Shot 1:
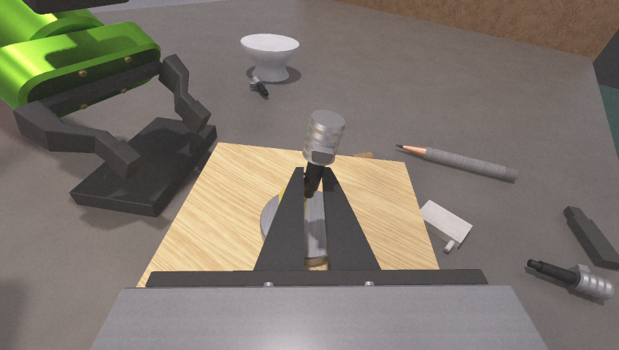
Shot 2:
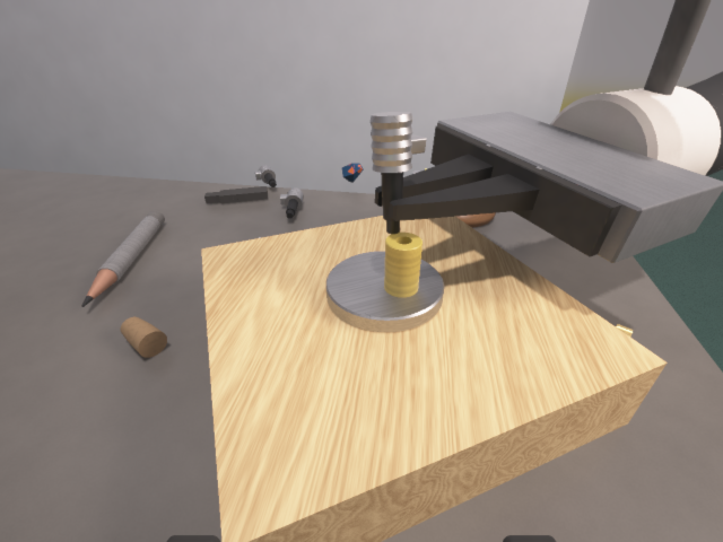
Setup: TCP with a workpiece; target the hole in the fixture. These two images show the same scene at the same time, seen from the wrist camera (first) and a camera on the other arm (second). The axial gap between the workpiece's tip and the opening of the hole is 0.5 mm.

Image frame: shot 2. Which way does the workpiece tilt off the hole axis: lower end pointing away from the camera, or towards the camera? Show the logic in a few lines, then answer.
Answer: If it were straight, the workpiece would be seen about 63° from end-on
It's seen about 68° from end-on
Its upper end leans 68 - 63 = 5° away from the camera, so its lower end points towards the camera
=> towards
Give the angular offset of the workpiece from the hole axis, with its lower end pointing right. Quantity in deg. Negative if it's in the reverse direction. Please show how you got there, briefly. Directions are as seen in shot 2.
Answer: Lower end at (393, 231)
50 mm back along its center line: (391, 116)
If it were straight, that would be at (397, 117)
The difference has a component of 7.0 px left
At about 2.52 px/mm, that's 7.0 / 2.52 = 2.8 mm
Its upper end leans asin(2.8 / 50) = 3° that way, so its lower end points right
=> 3
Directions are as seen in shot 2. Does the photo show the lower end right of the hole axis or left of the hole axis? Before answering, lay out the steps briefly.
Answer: Lower end at (393, 231), hole at (403, 240)
Gap along the axis ≈ 0.5 mm
Pushed straight in, it lands at (393, 232)
Its miss has a component of 11.0 px left
Scale that way ≈ 2.19 px/mm
Offset = 11.0 / 2.19 = 5.0 mm
=> left
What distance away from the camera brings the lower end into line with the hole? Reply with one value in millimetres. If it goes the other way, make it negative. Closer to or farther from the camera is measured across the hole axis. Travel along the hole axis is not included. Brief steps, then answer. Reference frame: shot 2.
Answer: Shot 2: lower end at (393, 231), hole at (403, 240)
Shot 1: lower end at (308, 194), hole at (293, 194)
Let g be the gap along the axis, d the offset away from shot 2's camera, and s the offset to the right in shot 2
s ≈ -5.0 mm
In shot 2 it looks 3.8 mm out along the axis: 0.88 g + 0.48 d + 0.01 s = 3.8
In shot 1 it looks 8.7 mm across the axis (right is positive): 0.85 d - 0.52 s = 8.7
Solving: g = 0.5 mm, d = 7.2 mm
=> -7.2
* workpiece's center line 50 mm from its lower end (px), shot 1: (328, 120)
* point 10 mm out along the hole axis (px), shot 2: (405, 220)
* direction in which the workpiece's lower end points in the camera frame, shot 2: [0.06, 0.88, 0.47]
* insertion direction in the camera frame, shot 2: [0.01, 0.83, 0.55]
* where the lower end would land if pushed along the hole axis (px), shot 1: (308, 195)
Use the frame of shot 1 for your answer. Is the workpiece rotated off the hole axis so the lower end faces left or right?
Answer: left
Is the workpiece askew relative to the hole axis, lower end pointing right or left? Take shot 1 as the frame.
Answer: left
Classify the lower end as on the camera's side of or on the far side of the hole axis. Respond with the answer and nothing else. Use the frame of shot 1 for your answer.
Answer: far side
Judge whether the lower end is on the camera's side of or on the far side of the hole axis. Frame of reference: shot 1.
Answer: far side
